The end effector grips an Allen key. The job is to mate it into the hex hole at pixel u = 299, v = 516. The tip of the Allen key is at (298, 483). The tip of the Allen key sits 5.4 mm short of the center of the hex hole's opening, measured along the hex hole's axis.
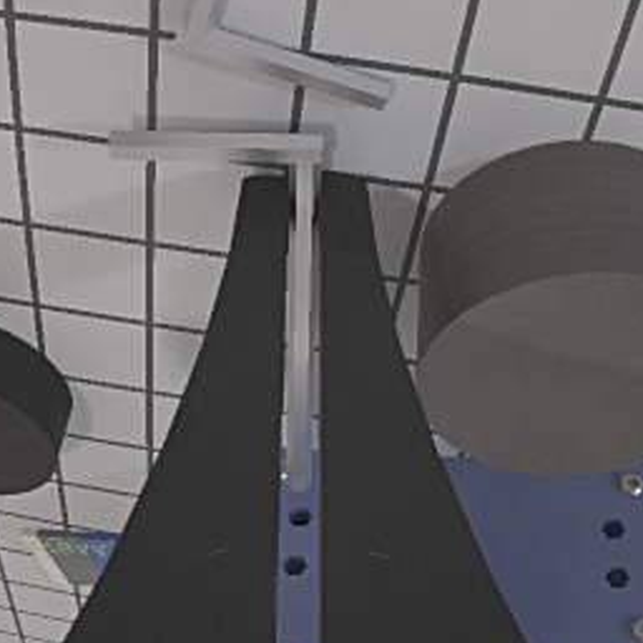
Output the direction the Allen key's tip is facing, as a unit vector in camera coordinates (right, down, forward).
[-0.01, 0.81, 0.59]
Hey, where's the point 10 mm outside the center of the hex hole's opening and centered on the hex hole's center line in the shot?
(298, 487)
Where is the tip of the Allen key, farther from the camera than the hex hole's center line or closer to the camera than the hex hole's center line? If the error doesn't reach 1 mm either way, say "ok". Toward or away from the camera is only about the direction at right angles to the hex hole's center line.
Farther
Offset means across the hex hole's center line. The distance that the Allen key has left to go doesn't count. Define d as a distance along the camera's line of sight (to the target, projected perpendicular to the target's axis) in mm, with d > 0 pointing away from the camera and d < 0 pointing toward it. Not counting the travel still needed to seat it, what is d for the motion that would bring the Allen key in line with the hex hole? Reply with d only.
-4
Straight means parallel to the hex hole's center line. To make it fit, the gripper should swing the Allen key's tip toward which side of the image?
Right
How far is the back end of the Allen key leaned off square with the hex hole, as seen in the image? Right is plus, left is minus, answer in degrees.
2.0°
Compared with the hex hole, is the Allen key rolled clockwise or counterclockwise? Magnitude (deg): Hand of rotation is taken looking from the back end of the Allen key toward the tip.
Unclear from this view: somewhere between 1.0° counterclockwise and 30.0° counterclockwise. I'd look again from closer, or from another side.
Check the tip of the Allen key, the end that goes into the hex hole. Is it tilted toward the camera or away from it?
Toward the camera
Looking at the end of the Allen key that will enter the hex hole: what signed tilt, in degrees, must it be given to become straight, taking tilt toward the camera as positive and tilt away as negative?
-4.8°
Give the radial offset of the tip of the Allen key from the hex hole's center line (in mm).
4
